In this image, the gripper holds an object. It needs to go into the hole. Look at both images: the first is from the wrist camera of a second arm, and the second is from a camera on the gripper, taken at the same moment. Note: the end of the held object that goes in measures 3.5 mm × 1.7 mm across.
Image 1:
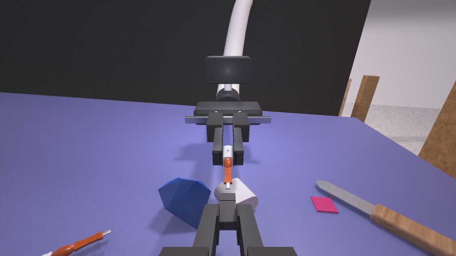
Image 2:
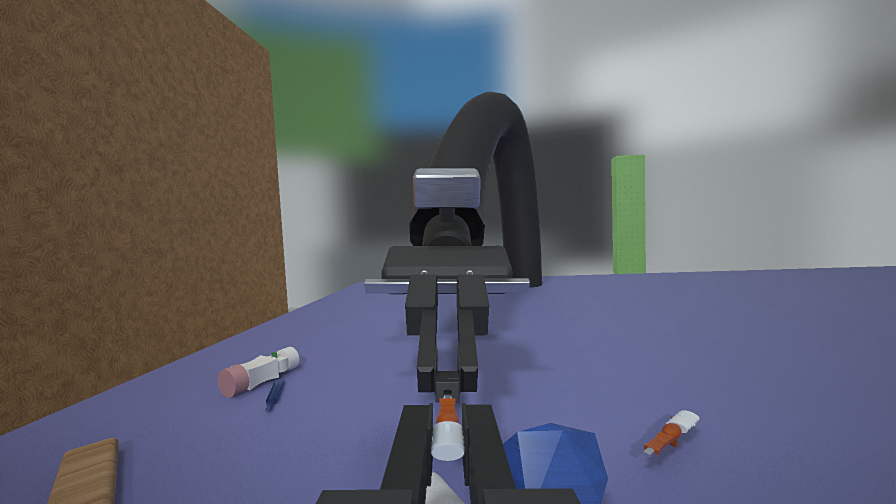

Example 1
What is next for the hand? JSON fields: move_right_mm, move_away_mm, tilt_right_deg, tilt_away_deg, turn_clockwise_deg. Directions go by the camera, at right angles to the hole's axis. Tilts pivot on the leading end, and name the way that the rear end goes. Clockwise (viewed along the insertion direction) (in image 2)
{"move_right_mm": 0.0, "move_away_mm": 0.0, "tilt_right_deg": 0, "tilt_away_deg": 0, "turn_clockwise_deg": 0}

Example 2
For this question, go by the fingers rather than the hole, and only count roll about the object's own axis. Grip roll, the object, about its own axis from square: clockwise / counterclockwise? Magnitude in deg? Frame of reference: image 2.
Unclear from this view: probably between 23° clockwise and 8° counterclockwise. A closer look or another angle would help.
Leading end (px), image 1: (228,188)
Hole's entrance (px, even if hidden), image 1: (228,196)
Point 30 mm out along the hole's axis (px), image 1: (228,169)
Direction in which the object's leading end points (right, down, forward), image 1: [0.00, 0.52, -0.85]
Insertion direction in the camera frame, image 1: [0.00, 0.52, -0.85]
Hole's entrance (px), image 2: (447,392)
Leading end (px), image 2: (447,397)
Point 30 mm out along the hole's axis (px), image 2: (447,414)
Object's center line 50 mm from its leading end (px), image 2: (447,445)
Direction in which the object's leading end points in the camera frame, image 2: [0.00, 0.10, 1.00]
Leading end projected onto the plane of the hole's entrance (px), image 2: (447,392)
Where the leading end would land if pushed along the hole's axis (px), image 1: (228,196)
